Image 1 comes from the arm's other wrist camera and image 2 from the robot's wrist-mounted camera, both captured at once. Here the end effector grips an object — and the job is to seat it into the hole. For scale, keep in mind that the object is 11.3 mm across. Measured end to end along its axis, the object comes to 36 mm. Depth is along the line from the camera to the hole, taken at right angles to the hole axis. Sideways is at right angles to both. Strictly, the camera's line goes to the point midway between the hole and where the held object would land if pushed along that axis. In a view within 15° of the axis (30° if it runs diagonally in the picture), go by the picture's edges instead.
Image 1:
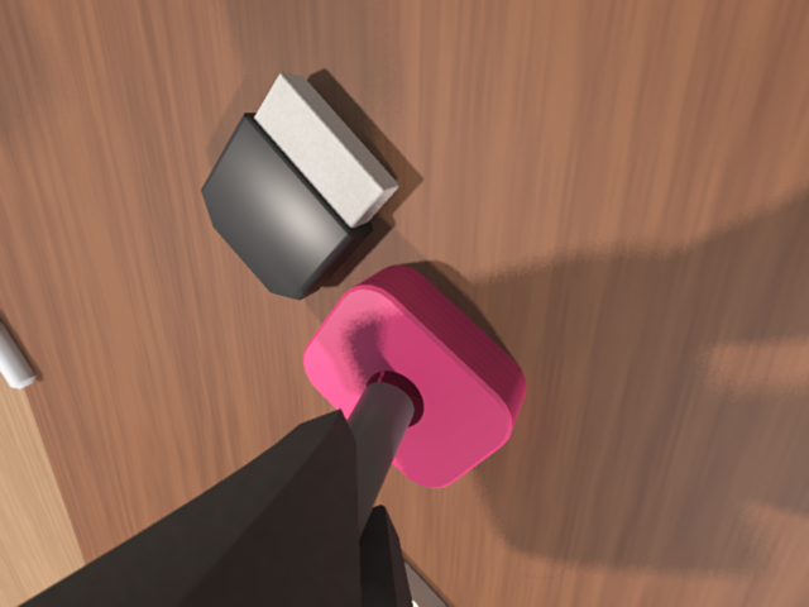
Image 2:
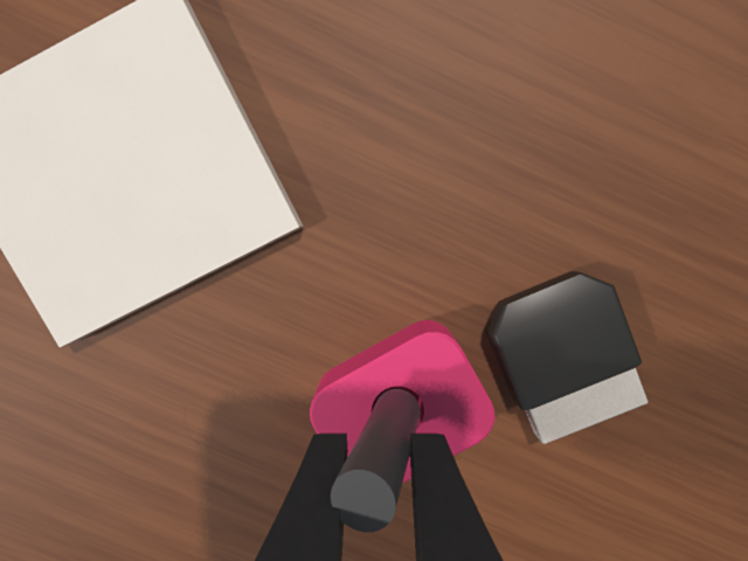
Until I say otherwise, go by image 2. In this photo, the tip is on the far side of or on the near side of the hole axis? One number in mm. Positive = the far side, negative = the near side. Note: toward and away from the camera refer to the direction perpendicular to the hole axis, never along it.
-1

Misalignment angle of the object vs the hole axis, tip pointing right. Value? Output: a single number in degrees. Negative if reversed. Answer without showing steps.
12.1

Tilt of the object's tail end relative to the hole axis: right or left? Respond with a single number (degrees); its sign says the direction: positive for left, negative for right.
12.1
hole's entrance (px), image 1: (394, 399)
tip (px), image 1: (387, 403)
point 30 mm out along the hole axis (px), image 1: (308, 502)
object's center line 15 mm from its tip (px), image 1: (358, 461)
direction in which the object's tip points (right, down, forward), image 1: [0.32, -0.52, 0.80]
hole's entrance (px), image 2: (397, 411)
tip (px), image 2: (398, 410)
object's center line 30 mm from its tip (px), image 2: (371, 480)
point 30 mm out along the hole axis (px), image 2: (404, 481)
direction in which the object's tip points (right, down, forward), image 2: [0.21, -0.12, 0.97]
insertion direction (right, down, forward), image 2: [0.00, -0.11, 0.99]
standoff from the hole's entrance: 1 mm
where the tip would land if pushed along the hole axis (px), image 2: (397, 408)
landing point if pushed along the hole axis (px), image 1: (390, 400)

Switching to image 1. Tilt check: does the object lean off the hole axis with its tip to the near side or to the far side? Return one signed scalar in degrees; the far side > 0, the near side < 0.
-6.3

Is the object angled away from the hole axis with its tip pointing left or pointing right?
left

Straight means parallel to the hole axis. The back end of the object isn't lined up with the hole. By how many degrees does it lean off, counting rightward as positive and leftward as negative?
+10.3°

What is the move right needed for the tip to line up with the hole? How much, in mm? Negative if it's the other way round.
0

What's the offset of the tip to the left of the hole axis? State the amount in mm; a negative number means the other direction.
0
